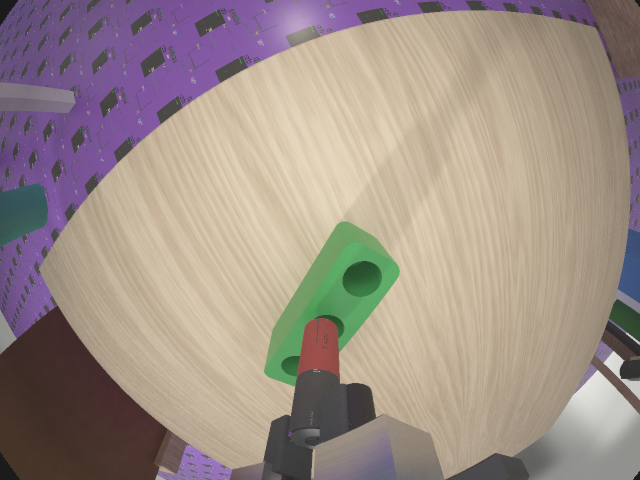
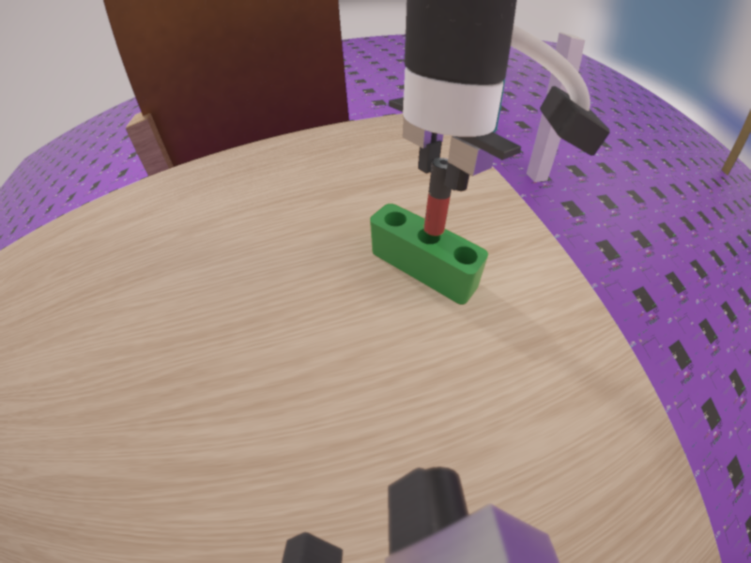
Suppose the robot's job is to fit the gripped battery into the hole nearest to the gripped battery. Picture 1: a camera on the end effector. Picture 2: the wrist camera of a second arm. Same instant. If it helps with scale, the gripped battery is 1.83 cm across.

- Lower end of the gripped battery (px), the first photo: (321, 331)
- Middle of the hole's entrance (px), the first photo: (326, 329)
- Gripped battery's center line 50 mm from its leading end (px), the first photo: (316, 407)
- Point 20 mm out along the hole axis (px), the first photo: (328, 353)
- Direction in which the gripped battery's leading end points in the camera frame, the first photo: [0.02, -0.27, 0.96]
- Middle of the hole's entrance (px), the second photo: (429, 236)
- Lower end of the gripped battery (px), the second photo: (434, 228)
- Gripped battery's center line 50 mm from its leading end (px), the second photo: (441, 179)
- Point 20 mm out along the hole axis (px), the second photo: (430, 218)
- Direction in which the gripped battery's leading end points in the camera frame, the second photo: [0.00, 0.66, 0.75]
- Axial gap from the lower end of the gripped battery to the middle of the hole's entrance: 6.2 mm
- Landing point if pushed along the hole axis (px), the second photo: (433, 233)
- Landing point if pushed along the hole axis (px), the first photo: (320, 324)

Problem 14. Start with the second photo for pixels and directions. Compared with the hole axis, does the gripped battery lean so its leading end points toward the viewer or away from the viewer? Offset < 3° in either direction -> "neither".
Toward

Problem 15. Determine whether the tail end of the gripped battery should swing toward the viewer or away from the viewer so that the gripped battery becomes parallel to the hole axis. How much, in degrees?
Toward, 4°

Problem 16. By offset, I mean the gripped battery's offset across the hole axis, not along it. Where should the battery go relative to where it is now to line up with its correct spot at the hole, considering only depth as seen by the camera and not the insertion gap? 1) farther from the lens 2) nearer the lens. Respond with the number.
2

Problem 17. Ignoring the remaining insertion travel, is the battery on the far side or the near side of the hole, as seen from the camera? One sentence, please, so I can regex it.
It is on the far side.

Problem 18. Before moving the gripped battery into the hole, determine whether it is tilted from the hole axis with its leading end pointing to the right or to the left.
Left

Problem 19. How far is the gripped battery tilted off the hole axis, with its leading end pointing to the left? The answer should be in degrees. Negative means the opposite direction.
2

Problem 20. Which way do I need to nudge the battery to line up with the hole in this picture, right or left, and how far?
Left, 3.6 mm
